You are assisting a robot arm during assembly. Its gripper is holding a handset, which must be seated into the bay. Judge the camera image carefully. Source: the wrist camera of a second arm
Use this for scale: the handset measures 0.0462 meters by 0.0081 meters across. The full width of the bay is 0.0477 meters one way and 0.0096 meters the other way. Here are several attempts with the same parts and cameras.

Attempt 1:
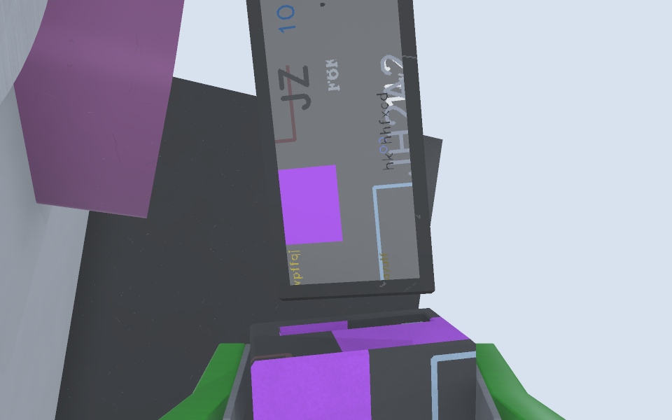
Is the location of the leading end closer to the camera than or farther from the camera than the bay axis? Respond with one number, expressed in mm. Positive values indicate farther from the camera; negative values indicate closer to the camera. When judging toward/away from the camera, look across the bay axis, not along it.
-7.6
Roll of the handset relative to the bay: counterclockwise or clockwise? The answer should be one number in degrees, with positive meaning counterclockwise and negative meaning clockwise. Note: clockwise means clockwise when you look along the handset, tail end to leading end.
-19
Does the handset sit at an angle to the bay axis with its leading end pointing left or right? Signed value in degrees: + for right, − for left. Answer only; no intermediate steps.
3
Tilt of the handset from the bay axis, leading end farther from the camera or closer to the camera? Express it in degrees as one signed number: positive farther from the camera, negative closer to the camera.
1
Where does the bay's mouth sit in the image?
(355, 322)

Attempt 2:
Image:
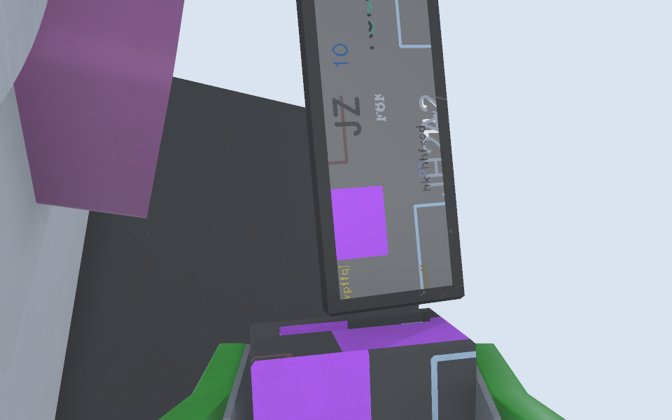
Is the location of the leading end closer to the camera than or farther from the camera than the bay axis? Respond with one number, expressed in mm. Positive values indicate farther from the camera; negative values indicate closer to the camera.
6.0
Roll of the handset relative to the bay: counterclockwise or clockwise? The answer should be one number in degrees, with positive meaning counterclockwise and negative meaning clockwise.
4
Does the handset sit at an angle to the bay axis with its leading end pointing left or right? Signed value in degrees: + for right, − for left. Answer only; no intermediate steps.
3
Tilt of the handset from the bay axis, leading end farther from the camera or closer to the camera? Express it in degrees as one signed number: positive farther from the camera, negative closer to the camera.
-5
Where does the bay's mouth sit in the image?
(355, 322)

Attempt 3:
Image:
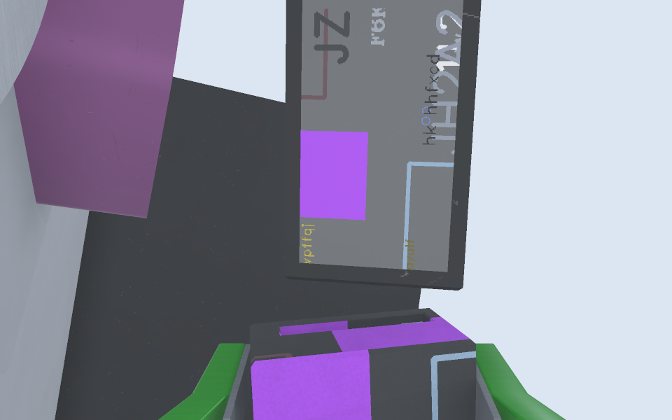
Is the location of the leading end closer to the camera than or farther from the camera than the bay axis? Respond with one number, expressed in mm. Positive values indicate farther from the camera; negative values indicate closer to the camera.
-24.2
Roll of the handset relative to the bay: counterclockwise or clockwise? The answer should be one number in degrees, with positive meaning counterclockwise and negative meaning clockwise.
-19
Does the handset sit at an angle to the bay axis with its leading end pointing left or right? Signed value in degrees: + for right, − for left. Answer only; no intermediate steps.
-4
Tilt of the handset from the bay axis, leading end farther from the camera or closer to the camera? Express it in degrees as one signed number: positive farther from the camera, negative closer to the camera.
4
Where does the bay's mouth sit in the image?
(355, 322)

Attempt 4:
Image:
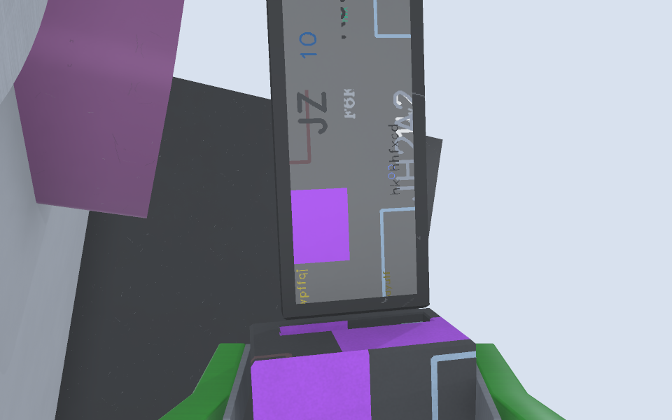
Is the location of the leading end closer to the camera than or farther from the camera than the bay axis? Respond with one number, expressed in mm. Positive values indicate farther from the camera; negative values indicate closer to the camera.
0.0
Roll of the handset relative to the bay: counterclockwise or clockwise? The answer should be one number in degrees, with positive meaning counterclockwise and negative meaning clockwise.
0
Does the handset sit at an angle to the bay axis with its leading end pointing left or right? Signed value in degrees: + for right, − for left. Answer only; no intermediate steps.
0
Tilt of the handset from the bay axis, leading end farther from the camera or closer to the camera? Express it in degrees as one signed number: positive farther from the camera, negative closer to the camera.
0
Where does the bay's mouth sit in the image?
(355, 322)

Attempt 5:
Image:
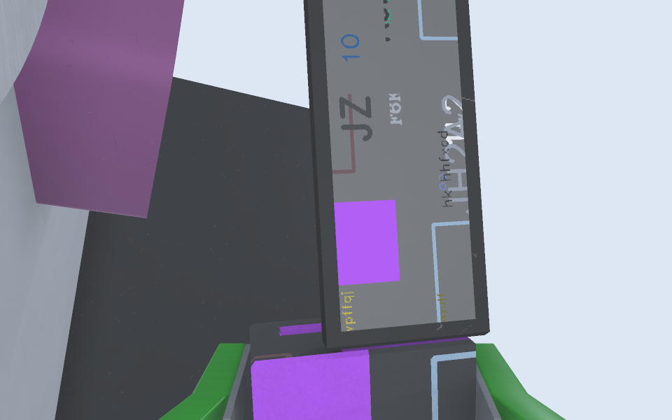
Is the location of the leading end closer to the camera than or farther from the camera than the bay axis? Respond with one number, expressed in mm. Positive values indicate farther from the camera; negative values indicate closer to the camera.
-18.2
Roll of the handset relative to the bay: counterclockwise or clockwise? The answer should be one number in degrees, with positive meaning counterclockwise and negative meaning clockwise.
0
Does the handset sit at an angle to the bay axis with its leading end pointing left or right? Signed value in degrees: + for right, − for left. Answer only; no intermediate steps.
2
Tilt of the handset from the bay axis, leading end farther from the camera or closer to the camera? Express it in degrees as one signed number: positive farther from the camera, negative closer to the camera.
-7
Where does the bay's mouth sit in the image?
(355, 322)

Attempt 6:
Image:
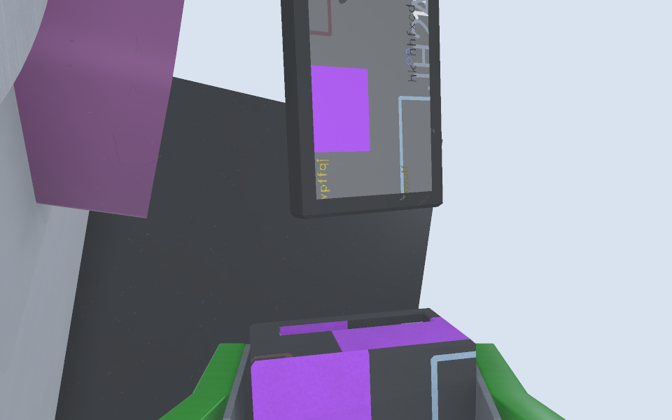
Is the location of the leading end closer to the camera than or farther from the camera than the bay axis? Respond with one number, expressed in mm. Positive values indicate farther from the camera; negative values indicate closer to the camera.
-12.3
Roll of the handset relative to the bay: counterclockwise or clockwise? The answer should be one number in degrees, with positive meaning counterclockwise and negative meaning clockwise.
18
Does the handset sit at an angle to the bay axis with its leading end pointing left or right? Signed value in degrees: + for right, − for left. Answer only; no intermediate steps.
0
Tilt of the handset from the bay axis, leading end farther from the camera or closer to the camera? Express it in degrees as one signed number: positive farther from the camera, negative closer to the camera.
0
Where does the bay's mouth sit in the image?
(355, 322)
